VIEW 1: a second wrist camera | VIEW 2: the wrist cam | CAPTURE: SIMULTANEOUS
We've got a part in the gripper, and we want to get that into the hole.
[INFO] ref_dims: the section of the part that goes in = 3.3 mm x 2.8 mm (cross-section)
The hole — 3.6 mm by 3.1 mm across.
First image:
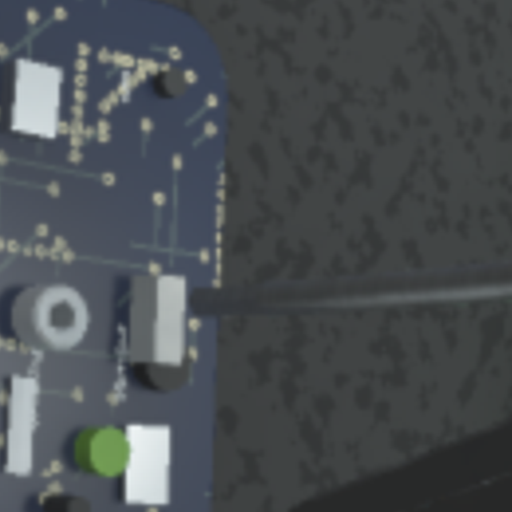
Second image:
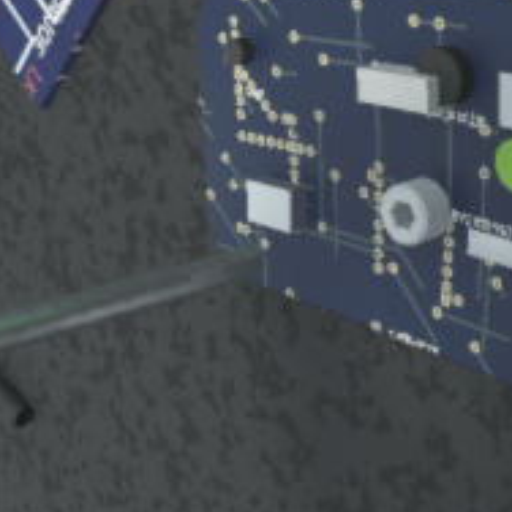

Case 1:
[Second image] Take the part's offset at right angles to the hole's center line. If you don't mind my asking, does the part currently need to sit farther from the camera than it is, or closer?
closer

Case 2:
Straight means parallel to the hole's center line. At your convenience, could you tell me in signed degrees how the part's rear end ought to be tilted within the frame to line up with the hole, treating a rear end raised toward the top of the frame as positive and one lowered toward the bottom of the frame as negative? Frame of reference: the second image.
-2°

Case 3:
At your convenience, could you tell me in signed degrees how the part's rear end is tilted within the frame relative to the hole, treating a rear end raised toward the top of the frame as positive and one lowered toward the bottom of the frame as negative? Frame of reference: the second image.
+2°
